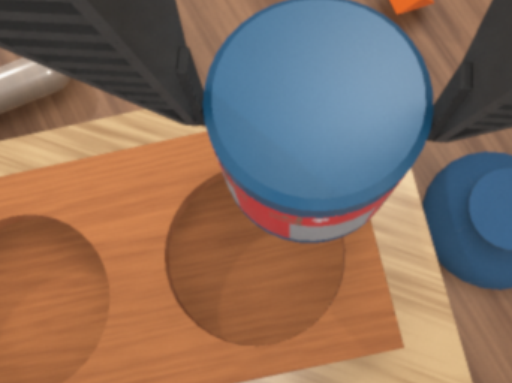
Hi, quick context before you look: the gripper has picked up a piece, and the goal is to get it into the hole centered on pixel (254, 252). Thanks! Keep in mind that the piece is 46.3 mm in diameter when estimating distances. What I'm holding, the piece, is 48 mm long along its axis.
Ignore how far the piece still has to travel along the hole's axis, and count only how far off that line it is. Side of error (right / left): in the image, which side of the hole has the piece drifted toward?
Right

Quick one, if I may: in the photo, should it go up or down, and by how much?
Down, 22.2 mm

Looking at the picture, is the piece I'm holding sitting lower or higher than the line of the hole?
higher

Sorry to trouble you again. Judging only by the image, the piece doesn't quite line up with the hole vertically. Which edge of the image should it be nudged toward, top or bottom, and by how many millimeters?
Bottom, 22.2 mm
